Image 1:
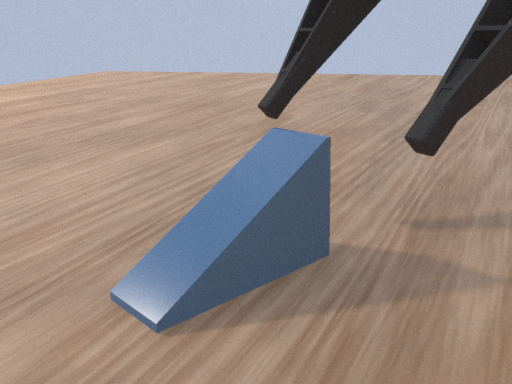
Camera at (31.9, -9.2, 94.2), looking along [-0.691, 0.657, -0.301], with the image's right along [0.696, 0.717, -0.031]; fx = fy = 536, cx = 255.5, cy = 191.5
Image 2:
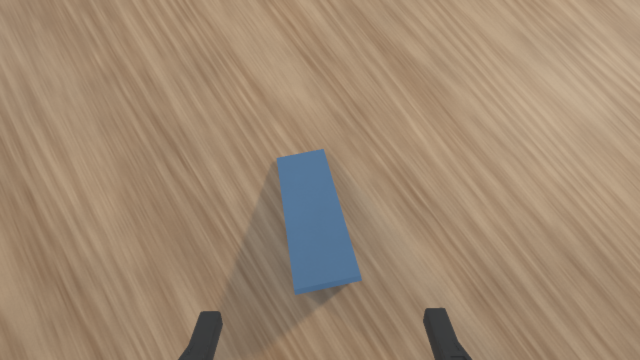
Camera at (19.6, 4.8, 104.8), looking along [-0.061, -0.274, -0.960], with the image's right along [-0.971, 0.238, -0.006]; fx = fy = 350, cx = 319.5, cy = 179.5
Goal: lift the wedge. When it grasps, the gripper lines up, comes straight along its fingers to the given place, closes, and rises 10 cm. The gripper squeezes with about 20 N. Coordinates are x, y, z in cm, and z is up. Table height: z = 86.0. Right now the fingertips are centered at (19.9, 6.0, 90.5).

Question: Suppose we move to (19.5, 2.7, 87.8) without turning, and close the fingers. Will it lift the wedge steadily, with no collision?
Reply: Yes

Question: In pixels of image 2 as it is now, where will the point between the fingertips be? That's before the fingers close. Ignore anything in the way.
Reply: (312, 237)
